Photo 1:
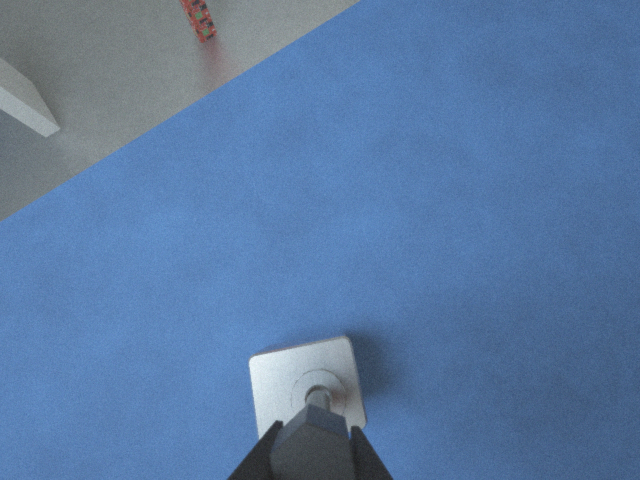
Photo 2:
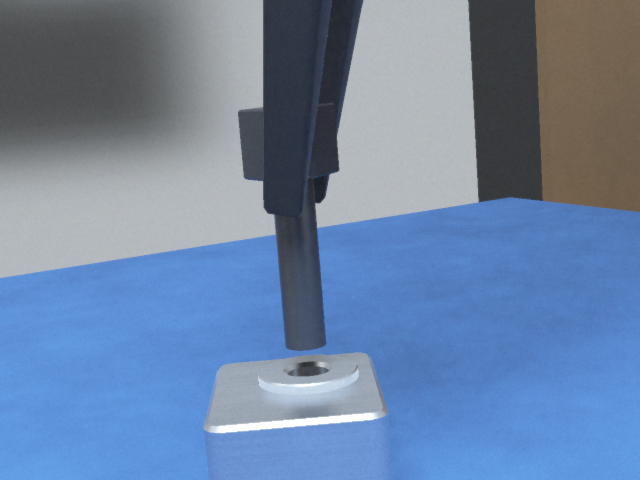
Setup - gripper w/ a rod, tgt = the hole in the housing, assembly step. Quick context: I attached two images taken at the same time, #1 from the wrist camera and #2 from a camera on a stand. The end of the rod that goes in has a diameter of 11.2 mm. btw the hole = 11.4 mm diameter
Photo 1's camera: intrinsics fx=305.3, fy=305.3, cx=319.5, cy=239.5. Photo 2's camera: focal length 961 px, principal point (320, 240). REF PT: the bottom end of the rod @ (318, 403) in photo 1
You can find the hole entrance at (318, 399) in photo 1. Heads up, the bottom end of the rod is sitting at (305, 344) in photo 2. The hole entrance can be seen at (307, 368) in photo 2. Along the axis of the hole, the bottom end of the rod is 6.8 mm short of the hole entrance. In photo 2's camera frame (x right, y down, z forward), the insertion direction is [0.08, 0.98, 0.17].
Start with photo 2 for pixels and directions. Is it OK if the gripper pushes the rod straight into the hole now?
Yes. It's lined up and straight, so guide it straight in.
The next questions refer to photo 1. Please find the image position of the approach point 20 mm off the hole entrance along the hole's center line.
(317, 412)
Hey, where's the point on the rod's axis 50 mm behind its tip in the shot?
(315, 450)
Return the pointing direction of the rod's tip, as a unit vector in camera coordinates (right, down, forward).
[0.01, 0.23, 0.97]
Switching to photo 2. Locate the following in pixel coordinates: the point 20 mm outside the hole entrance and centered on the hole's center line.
(301, 297)
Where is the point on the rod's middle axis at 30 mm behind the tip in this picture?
(296, 236)
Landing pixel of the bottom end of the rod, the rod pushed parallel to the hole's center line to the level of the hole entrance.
(307, 368)
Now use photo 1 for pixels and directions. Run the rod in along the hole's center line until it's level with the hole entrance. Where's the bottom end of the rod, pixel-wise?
(318, 399)
